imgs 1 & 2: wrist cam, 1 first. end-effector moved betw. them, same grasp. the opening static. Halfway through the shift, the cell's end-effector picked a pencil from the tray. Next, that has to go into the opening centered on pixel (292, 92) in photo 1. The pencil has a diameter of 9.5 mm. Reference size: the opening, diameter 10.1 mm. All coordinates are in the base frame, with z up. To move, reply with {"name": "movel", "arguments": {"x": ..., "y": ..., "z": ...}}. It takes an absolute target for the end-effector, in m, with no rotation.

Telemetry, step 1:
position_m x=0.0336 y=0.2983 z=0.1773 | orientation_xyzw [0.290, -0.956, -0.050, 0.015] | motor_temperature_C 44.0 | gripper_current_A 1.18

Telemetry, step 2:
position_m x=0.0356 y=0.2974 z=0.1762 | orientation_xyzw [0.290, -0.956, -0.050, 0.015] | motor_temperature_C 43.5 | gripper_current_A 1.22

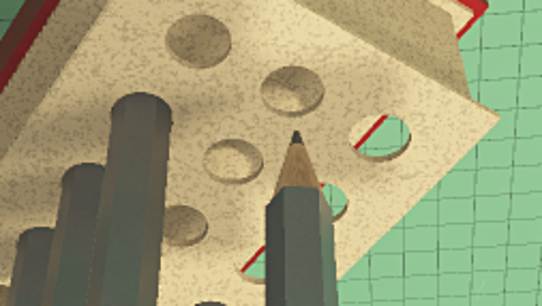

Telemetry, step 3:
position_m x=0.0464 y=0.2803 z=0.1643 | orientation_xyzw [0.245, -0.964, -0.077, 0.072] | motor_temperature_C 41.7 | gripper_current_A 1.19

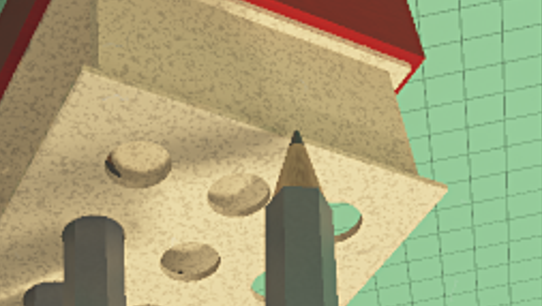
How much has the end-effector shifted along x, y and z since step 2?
x=0.0108 y=-0.0171 z=-0.0119

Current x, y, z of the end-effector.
x=0.0464 y=0.2803 z=0.1643

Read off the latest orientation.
[0.245, -0.964, -0.077, 0.072]
